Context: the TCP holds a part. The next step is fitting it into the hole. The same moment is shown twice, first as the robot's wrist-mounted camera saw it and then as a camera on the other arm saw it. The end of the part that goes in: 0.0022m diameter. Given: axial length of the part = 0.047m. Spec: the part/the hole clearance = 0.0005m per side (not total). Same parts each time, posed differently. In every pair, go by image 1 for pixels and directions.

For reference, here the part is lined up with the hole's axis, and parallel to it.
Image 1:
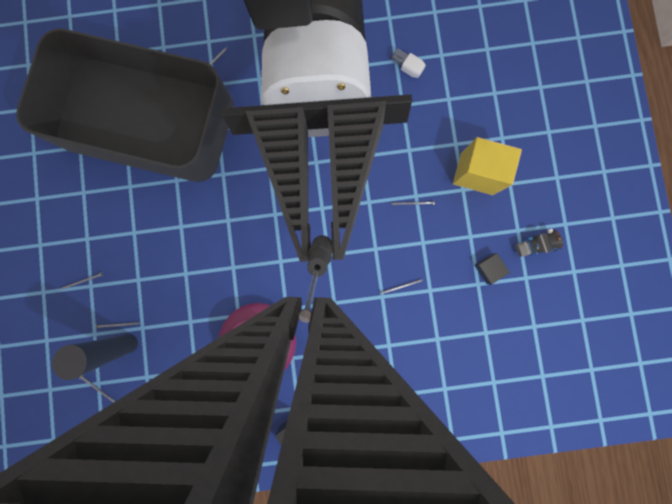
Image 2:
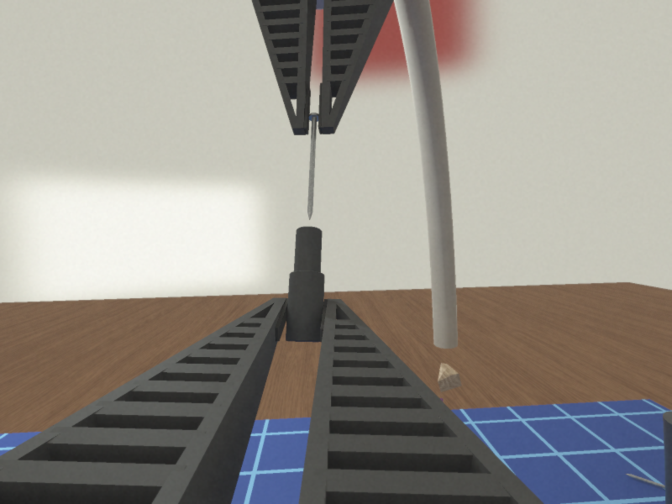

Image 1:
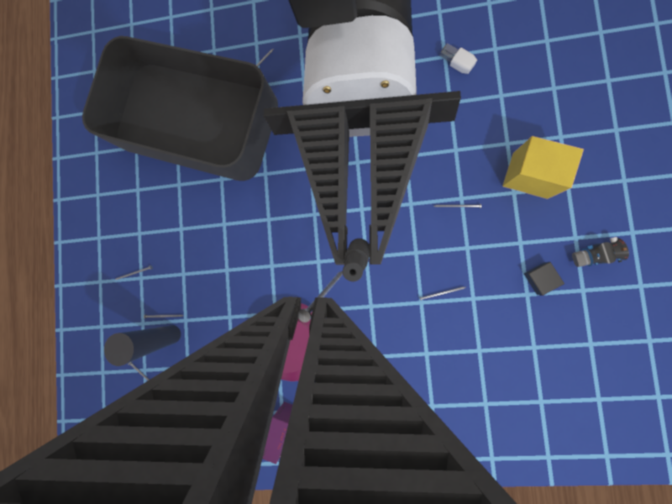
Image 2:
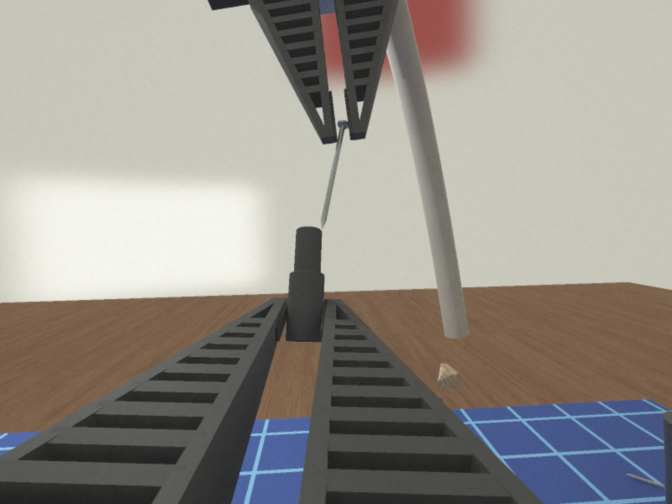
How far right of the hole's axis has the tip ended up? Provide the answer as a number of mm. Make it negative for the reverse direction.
-5
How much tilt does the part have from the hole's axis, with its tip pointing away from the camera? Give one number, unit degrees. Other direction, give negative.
-3
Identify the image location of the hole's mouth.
[352, 272]
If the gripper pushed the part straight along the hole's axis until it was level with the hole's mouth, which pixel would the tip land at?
[342, 271]

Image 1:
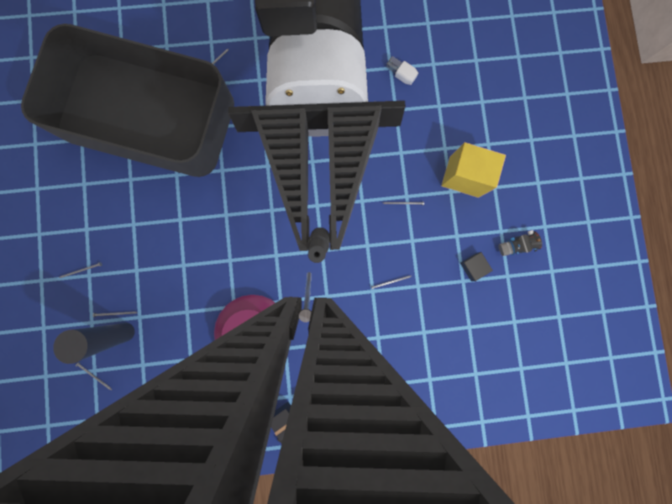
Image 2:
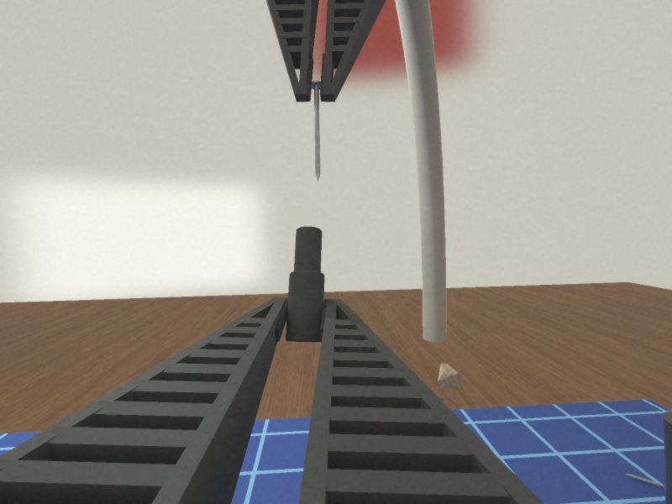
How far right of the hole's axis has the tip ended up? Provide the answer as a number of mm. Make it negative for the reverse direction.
-2
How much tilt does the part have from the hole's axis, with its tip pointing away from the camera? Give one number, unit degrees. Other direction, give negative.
1
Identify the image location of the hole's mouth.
[316, 254]
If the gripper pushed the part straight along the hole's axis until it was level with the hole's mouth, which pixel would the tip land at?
[312, 258]

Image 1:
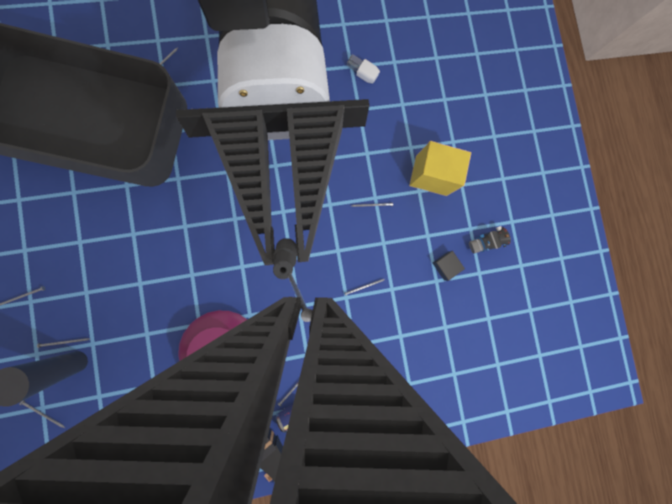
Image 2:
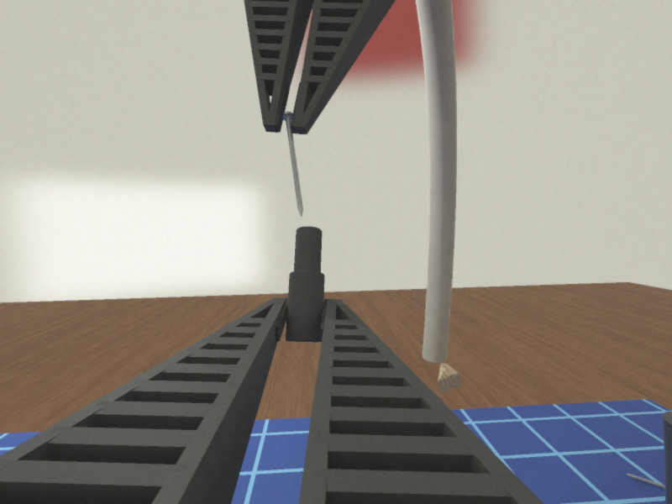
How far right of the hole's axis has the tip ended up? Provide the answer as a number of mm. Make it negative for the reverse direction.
3
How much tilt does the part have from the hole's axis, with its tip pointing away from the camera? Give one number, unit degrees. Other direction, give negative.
2
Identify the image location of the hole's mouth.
[282, 270]
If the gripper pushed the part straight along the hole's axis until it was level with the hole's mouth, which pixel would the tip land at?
[289, 268]

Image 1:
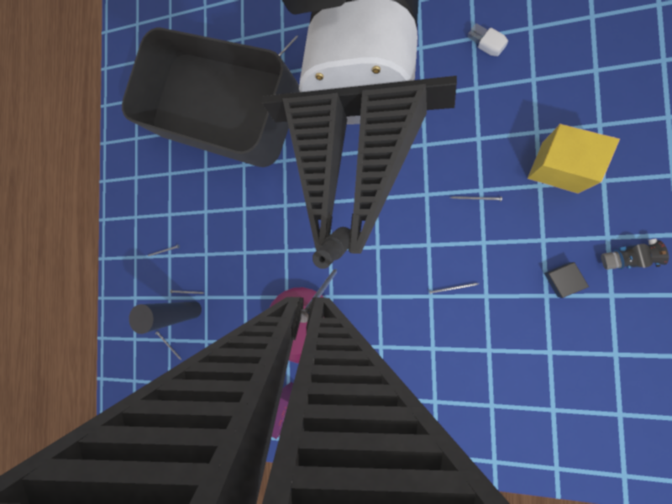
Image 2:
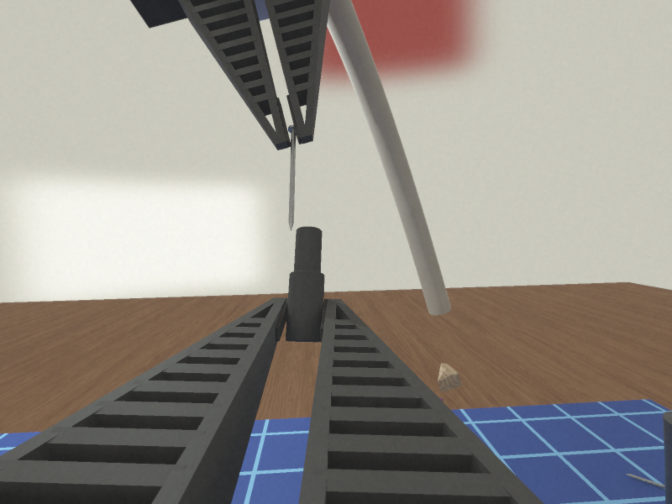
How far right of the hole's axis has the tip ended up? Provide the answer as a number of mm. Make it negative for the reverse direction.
8
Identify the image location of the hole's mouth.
[321, 259]
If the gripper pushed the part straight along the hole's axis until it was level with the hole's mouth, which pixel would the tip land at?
[337, 268]
